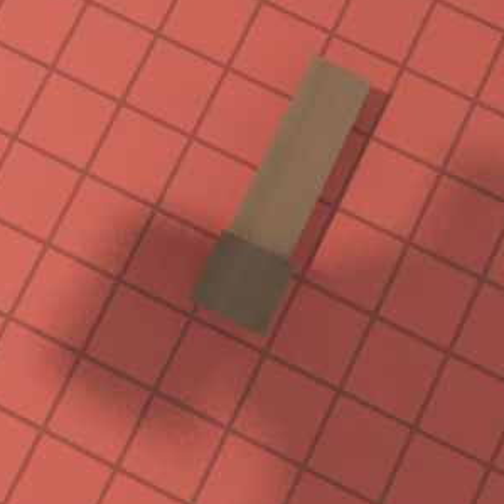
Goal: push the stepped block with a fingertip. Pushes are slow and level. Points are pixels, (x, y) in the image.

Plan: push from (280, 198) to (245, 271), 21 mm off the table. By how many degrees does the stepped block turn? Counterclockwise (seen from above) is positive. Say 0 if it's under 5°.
0

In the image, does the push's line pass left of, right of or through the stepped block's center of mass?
Through it

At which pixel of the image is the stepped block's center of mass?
(267, 227)

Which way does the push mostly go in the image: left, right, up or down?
down
